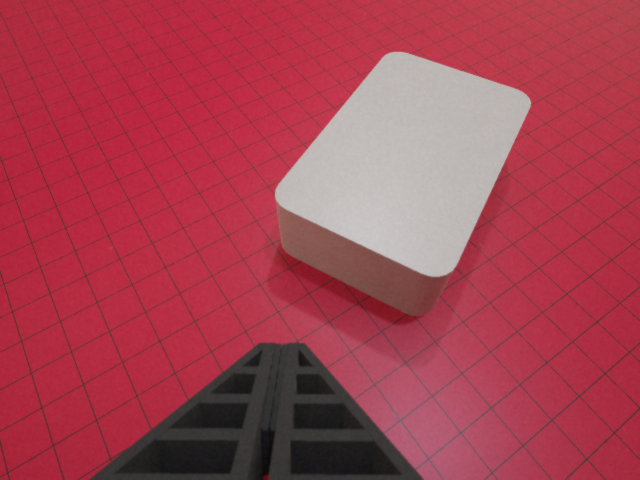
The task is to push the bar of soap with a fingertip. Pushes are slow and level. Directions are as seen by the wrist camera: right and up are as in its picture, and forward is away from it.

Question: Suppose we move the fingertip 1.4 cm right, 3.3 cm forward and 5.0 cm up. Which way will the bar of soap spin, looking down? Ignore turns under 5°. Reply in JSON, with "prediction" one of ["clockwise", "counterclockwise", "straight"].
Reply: {"prediction": "clockwise"}

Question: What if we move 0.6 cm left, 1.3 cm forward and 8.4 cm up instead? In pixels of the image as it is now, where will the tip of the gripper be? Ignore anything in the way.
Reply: [268, 76]

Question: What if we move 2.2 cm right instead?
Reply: [362, 362]

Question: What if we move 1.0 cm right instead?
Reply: [319, 362]
